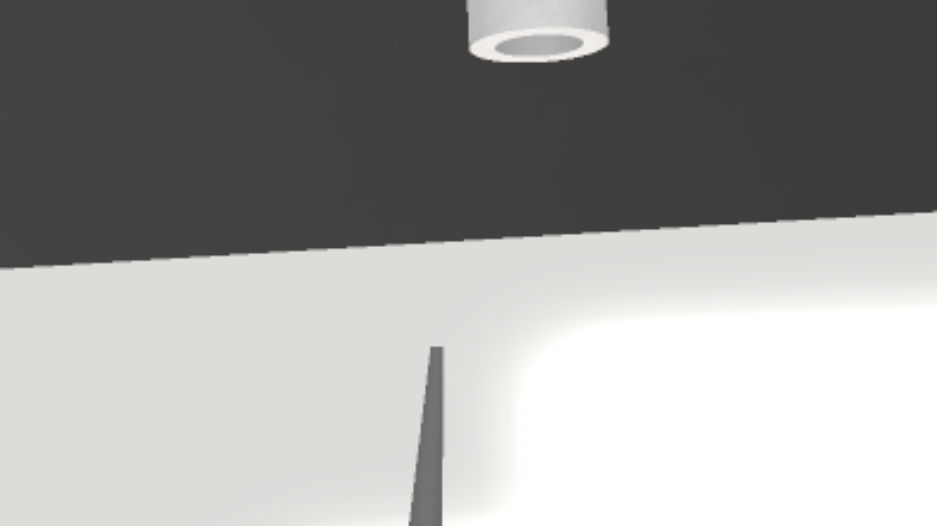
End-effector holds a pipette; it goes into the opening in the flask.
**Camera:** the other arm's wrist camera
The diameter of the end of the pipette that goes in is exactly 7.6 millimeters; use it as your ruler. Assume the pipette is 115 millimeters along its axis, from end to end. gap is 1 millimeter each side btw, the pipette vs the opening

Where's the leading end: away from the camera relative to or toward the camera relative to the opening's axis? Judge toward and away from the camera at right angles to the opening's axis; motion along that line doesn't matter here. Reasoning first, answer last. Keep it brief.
Leading end at (436, 346), opening at (539, 45)
Gap along the axis ≈ 29.5 mm
Pushed straight in, it lands at (430, 106)
Its miss has a component of 54.6 px away from the camera
Scale that way ≈ 1.86 px/mm
Offset = 54.6 / 1.86 = 29.4 mm
Answer: away

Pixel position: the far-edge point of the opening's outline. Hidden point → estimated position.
(537, 56)

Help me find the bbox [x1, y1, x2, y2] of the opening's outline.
[495, 34, 583, 56]

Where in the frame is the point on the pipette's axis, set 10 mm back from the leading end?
(431, 435)

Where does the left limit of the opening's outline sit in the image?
(494, 48)

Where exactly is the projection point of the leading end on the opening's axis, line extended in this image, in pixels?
(556, 331)

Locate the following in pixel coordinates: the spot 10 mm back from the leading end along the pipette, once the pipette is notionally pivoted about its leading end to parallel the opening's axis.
(439, 435)
